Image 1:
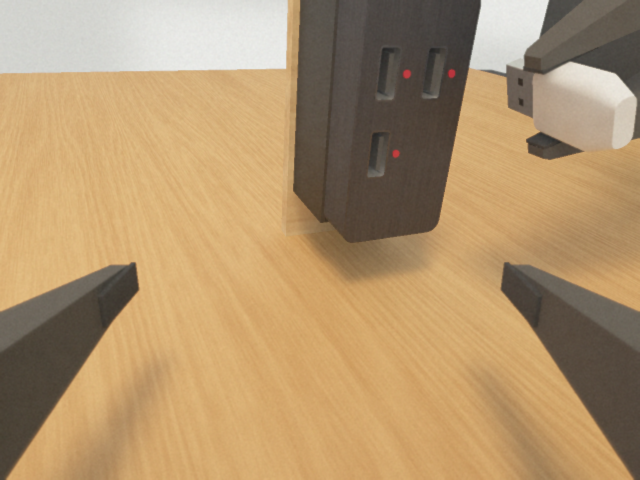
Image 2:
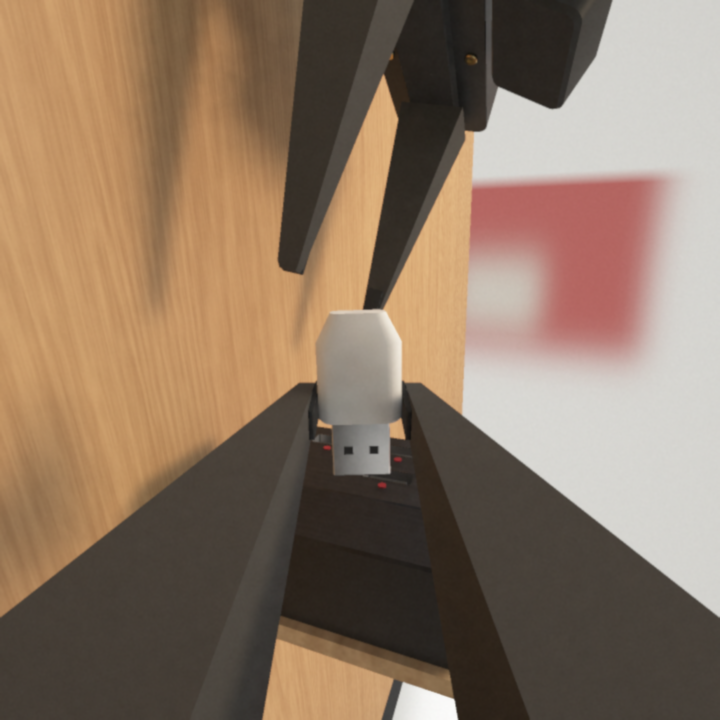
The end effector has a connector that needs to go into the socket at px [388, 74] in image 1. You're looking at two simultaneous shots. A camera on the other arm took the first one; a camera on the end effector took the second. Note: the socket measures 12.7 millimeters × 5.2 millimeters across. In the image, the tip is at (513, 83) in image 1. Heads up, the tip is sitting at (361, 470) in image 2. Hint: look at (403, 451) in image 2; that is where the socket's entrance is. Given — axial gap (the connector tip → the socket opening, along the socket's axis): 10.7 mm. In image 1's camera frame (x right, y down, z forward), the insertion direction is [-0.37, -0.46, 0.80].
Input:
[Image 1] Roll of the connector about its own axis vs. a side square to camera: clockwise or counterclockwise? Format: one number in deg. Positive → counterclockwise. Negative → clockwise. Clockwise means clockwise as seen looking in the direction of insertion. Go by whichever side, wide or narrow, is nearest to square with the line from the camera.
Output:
36
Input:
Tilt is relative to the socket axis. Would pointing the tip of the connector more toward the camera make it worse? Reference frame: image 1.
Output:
No
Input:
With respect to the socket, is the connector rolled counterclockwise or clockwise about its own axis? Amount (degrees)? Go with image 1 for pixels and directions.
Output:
21 degrees counterclockwise
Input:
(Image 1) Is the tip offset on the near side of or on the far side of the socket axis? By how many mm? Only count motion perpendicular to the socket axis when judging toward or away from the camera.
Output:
30.4 mm to the far side
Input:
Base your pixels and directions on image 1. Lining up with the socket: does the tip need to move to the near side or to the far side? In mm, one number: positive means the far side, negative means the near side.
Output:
-30.4
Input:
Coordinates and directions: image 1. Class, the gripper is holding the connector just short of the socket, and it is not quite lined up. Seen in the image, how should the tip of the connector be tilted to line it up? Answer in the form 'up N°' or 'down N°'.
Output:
down 2°
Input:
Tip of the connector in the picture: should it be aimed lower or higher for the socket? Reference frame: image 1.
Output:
lower
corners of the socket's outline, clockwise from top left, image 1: (382, 47), (400, 47), (393, 99), (376, 99)
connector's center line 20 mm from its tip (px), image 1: (571, 104)
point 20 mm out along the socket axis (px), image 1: (432, 91)
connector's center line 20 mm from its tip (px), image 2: (359, 381)
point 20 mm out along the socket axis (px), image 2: (404, 385)
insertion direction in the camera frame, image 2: [0.01, 0.96, 0.27]
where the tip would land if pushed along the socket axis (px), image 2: (362, 513)
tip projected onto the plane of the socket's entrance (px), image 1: (486, 75)
